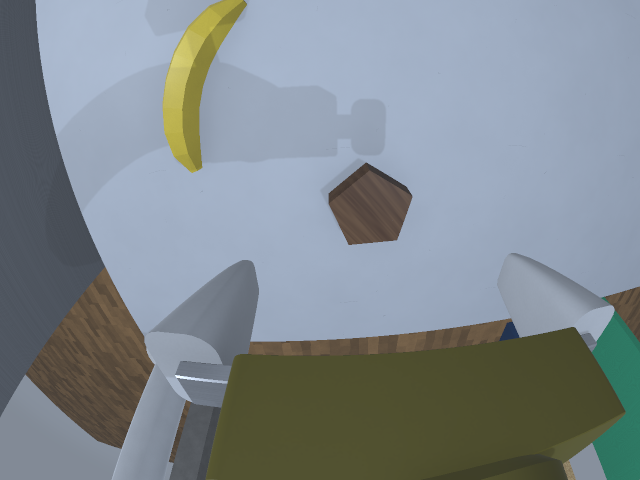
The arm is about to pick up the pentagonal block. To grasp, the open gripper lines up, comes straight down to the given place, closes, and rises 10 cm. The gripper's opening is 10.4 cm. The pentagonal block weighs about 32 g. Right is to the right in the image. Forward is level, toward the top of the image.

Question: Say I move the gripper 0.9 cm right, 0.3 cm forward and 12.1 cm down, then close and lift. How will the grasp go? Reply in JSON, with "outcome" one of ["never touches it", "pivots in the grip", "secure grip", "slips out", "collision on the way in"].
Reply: {"outcome": "slips out"}

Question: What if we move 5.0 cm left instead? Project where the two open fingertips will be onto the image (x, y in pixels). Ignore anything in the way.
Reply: (149, 273) and (392, 271)

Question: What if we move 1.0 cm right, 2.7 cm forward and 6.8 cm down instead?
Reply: (294, 161) and (472, 163)
